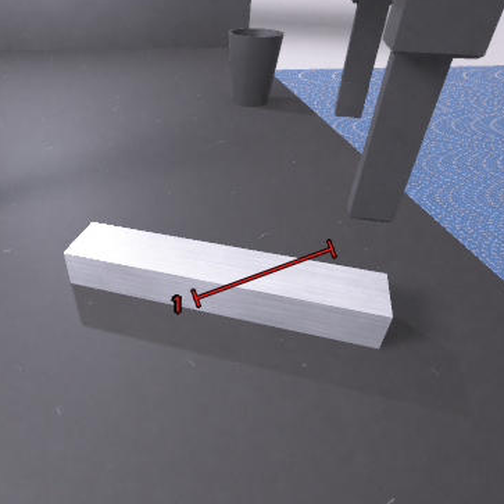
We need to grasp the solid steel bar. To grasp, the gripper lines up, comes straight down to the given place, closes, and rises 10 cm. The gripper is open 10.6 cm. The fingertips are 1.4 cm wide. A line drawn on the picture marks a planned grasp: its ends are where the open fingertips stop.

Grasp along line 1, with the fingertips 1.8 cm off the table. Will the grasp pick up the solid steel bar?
No
